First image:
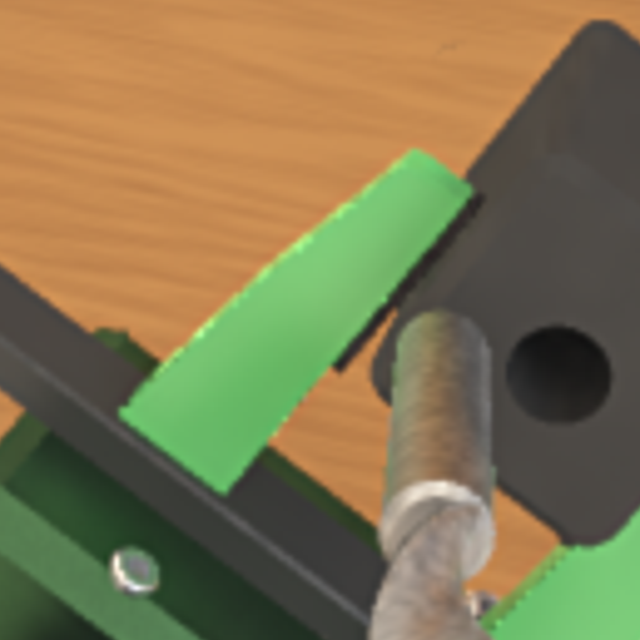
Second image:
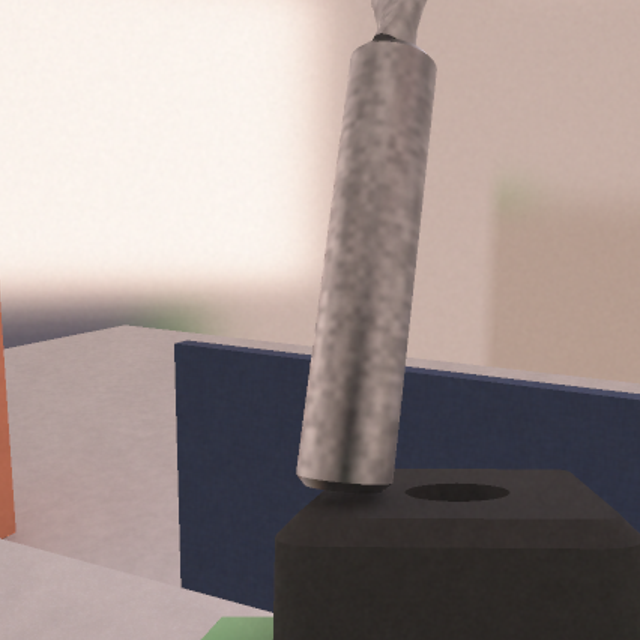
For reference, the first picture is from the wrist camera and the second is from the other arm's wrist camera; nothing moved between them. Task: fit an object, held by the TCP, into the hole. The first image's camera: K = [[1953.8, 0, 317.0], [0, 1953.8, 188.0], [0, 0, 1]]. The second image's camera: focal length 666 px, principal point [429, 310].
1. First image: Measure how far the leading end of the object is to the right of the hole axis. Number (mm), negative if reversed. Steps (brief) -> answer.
Leading end at [442, 350], hole at [558, 375]
Gap along the axis ≈ 1.0 mm
Pushed straight in, it lands at [443, 347]
Its miss has a component of 118.1 px left
Scale that way ≈ 11.96 px/mm
Offset = 118.1 / 11.96 = 9.9 mm
Answer: -9.9

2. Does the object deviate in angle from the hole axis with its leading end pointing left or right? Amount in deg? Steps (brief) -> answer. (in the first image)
Leading end at [442, 350]
30 mm back along its center line: [438, 496]
If it were straight, that would be at [384, 493]
The difference has a component of 51.9 px right
At about 14.48 px/mm, that's 51.9 / 14.48 = 3.6 mm
Its rear end leans asin(3.6 / 30) = 7° that way, so its leading end points left
Answer: left, 7°
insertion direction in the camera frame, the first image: [0.19, -0.25, 0.95]
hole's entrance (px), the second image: [457, 491]
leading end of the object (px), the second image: [343, 487]
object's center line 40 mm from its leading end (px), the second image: [398, 25]
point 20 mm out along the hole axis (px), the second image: [455, 257]
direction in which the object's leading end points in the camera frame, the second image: [-0.10, 0.98, -0.16]
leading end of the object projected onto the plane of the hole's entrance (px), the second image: [343, 500]

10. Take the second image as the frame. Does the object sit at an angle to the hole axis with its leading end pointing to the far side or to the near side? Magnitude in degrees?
near side, 4°

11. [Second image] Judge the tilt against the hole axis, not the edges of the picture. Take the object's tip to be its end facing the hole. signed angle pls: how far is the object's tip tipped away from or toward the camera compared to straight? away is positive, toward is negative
-4°

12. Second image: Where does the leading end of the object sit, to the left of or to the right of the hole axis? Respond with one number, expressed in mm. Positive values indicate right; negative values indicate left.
-9.3

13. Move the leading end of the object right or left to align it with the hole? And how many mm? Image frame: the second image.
right, 9.3 mm
